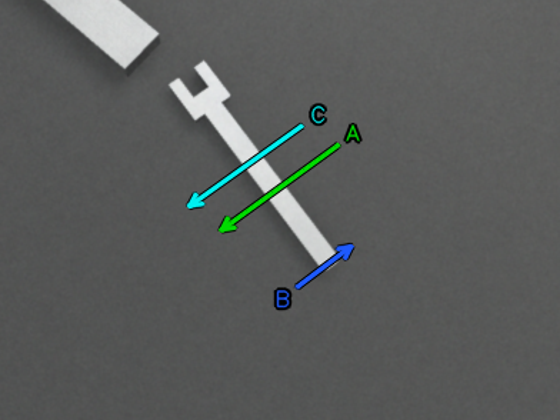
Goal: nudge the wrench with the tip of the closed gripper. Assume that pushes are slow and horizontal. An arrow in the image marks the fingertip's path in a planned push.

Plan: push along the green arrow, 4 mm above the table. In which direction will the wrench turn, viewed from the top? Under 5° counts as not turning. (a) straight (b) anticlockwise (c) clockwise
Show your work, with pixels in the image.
The push goes from [337, 145] to [221, 229].
In the image, it goes mostly left.
The center of mass is at [249, 158].
The push's line passes below the center of mass.
Pushing left, below the center of mass, turns it clockwise.
Answer: c
